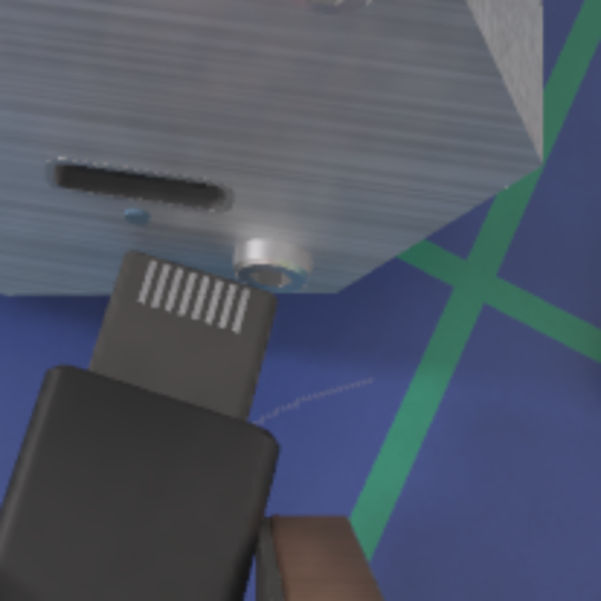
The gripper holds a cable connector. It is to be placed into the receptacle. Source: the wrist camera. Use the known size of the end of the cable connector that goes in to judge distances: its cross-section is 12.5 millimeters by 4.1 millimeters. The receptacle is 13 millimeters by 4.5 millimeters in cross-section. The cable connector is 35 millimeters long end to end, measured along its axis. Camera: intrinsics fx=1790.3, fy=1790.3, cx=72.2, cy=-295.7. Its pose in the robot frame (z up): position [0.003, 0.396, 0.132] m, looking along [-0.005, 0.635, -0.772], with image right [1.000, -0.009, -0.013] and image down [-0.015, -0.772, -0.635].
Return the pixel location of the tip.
(200, 279)
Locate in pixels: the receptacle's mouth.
(138, 186)
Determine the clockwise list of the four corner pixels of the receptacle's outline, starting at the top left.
(53, 160), (226, 185), (222, 211), (54, 186)
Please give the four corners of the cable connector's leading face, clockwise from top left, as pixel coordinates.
(125, 246), (279, 293), (275, 313), (124, 266)
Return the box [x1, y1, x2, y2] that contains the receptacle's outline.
[53, 160, 226, 211]
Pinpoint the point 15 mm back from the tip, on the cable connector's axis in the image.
(146, 467)
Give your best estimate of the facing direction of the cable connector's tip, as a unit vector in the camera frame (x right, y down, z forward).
[0.31, -0.73, 0.61]
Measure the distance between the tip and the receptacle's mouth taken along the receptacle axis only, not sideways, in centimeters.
0.2
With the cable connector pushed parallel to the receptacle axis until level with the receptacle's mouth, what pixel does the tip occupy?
(203, 254)
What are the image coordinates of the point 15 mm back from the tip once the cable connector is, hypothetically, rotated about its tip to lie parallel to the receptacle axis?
(177, 475)
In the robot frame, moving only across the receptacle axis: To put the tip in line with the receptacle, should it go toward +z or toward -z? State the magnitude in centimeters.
1.1 cm +z
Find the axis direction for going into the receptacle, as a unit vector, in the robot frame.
[0.17, 0.99, 0.00]
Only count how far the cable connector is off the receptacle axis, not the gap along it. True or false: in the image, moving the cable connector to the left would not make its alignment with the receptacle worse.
True
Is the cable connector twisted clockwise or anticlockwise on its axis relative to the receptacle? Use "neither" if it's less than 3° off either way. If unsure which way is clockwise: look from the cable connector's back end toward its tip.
neither
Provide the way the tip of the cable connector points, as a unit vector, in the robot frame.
[0.32, 0.95, -0.01]
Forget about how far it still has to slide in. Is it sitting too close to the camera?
No
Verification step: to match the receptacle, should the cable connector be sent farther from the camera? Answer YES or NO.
NO
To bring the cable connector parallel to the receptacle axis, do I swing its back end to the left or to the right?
Right
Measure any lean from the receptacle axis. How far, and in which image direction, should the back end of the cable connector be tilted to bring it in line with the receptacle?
9° to the right
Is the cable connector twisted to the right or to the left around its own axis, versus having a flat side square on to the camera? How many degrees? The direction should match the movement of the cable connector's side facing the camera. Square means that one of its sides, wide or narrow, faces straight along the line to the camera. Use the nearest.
4° left
